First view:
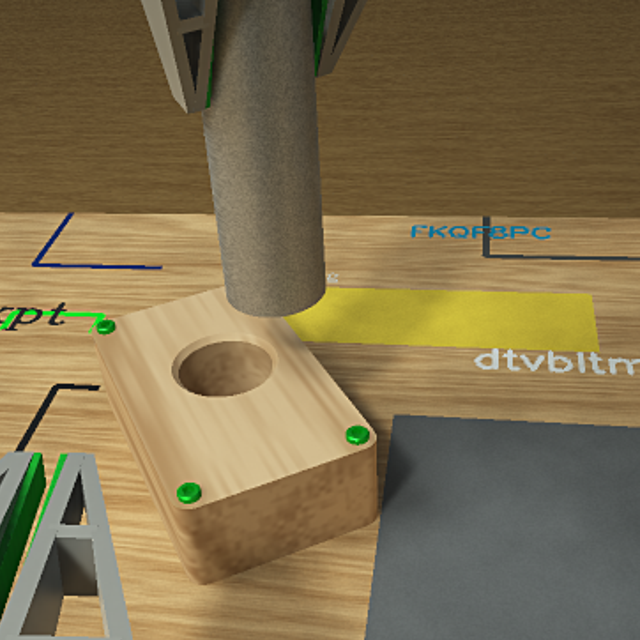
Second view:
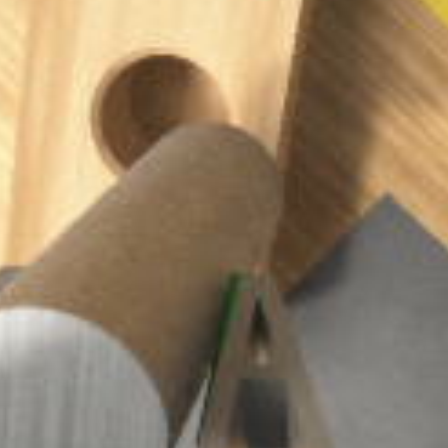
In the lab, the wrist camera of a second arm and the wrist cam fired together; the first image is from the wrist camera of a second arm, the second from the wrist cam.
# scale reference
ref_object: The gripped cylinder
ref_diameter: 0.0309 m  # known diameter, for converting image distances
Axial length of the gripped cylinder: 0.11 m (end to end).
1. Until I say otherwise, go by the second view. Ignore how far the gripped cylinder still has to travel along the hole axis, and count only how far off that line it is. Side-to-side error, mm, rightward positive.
16.1 mm

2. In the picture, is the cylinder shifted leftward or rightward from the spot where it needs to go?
It's shifted rightward.

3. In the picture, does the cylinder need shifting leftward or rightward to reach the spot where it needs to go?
It needs shifting leftward.

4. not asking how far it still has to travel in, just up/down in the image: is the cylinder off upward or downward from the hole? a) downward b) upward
a

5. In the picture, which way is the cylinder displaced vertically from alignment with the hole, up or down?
Down
